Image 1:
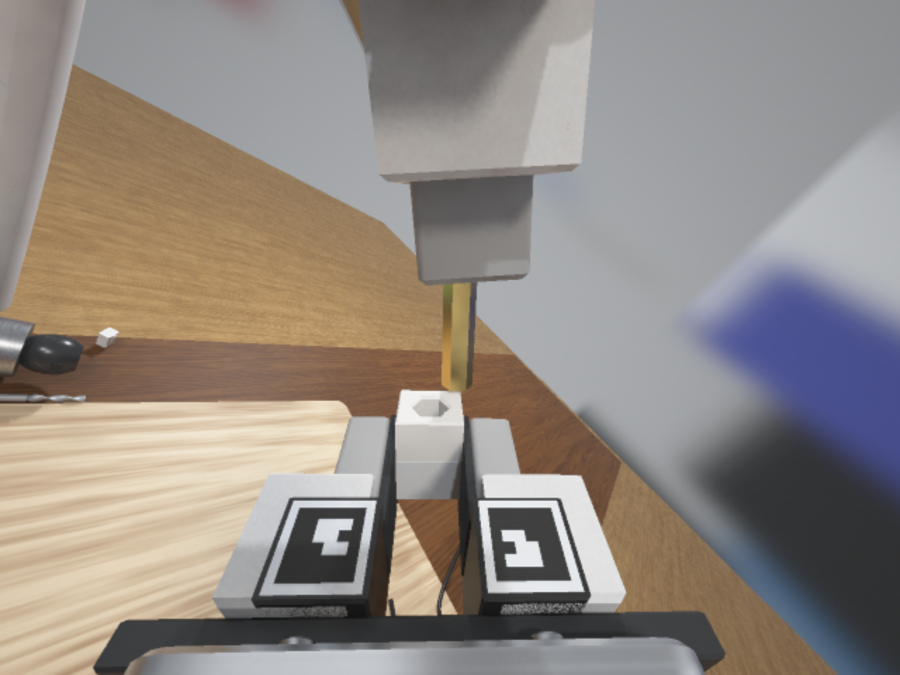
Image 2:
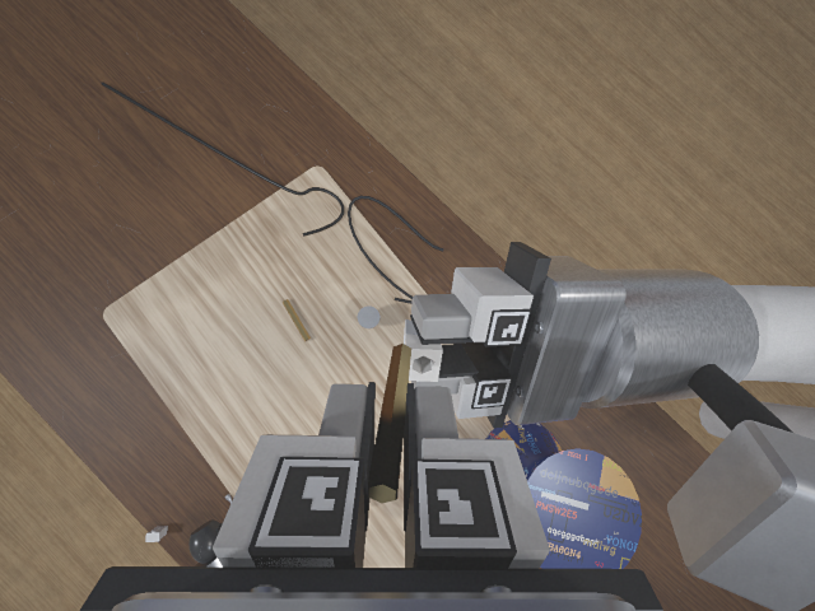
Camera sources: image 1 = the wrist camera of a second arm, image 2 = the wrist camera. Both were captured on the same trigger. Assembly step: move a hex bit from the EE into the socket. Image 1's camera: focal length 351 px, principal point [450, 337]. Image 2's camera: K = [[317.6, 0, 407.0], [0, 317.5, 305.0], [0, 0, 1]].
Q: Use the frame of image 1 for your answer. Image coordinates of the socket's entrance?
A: [430, 405]
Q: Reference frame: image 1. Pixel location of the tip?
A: [456, 386]
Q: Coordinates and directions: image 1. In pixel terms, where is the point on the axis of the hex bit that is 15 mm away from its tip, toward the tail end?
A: [458, 334]
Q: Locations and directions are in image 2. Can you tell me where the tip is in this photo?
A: [402, 351]
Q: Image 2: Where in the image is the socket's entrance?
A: [422, 366]
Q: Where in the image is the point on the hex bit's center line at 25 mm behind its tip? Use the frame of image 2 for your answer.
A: [395, 396]
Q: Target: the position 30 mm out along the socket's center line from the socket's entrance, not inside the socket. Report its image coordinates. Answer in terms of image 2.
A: [428, 423]
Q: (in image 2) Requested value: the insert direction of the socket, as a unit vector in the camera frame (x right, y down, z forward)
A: [-0.02, -0.45, 0.89]
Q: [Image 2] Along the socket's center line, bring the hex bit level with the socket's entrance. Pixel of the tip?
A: [402, 350]
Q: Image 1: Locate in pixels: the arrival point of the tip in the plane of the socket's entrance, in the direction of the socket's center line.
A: [456, 387]
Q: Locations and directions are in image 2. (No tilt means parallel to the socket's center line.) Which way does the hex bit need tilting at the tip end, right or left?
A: Left
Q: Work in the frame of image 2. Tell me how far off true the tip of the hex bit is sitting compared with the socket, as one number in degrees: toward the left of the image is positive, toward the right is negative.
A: -5°
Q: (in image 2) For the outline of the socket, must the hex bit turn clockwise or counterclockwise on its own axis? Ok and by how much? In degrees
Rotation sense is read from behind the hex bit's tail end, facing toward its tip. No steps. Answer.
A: 1 degree clockwise
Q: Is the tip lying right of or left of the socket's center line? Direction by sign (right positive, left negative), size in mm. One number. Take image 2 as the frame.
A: -8
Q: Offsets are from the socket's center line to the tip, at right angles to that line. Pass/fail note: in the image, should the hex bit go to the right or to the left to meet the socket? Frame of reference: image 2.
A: To the right
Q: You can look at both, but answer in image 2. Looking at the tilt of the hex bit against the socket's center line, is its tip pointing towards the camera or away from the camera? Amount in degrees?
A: 0 degrees
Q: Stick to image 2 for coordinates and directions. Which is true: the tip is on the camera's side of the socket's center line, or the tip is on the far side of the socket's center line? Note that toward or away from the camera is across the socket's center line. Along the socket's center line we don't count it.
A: camera's side
